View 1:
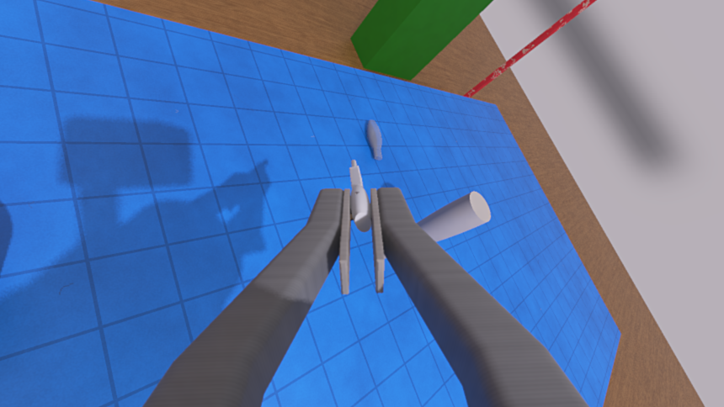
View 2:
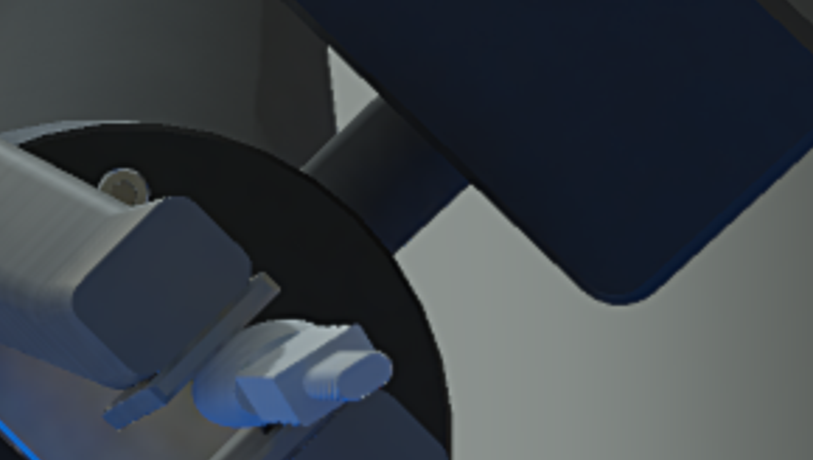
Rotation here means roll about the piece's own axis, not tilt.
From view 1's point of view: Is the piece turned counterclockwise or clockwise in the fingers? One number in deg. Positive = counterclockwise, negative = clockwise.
13
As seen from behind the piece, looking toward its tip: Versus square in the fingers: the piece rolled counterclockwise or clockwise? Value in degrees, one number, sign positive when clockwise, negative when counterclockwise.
-13
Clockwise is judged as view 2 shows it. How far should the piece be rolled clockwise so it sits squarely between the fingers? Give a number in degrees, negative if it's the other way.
-13
